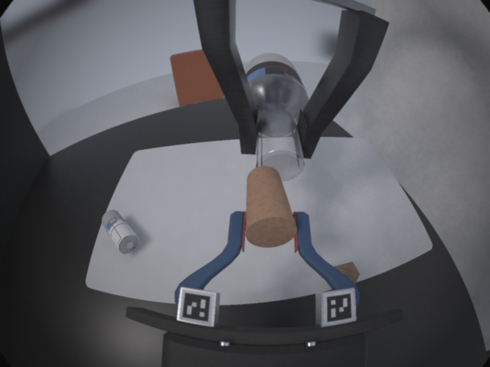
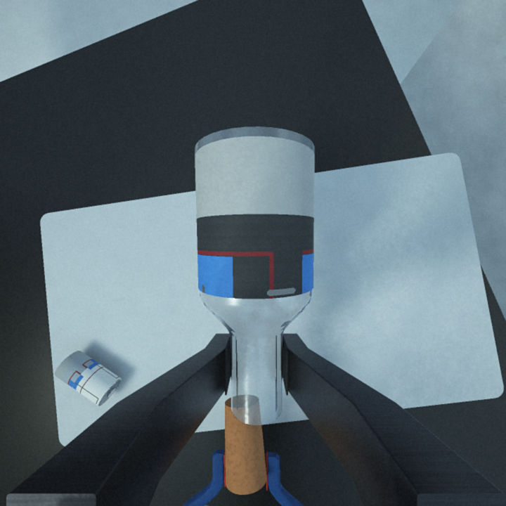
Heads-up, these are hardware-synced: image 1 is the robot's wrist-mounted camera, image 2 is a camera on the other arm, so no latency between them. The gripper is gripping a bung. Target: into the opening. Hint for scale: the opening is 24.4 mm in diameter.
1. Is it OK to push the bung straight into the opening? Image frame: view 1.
No. Swing the bung's tail end 6° left and 16° away from the camera, pivoting on its tip. Shift the bung 11 mm right and 8 mm toward the camera. Then guide it straight in.
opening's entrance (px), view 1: [280, 167]
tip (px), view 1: [263, 180]
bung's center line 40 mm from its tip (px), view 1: [270, 228]
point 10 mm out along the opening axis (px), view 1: [281, 180]
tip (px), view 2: [241, 400]
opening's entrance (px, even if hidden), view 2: [256, 405]
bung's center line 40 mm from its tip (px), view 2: [245, 472]
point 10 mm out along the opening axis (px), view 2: [257, 421]
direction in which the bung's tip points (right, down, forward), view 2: [-0.08, -0.97, 0.21]
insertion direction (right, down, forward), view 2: [-0.01, -1.00, -0.07]
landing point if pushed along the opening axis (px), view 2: [241, 395]
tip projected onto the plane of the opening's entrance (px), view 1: [263, 176]

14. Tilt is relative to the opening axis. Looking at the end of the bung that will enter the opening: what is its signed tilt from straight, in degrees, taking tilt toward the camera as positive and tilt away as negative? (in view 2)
-17°

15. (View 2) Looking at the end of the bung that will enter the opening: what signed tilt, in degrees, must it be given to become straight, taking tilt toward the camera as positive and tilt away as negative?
17°

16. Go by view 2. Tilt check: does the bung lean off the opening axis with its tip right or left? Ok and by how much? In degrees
left, 3°

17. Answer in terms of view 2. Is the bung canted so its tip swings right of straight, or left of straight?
Left
